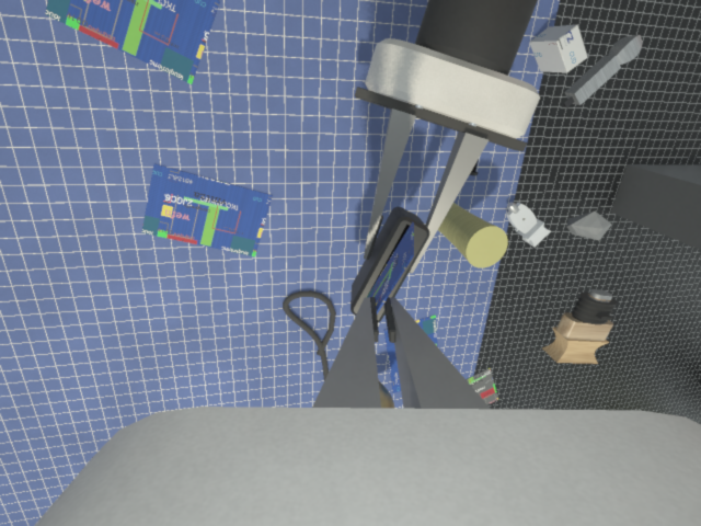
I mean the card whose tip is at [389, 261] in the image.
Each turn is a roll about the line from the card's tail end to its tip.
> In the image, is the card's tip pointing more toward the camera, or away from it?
Away
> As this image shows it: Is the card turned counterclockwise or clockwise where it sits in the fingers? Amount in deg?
Clockwise, 29°
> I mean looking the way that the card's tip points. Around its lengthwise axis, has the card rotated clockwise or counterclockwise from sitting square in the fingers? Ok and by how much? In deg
Clockwise, 29°
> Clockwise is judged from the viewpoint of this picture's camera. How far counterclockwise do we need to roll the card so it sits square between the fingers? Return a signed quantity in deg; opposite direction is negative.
29
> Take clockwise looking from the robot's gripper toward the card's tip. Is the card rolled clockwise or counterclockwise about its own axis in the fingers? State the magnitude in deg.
Clockwise, 29°
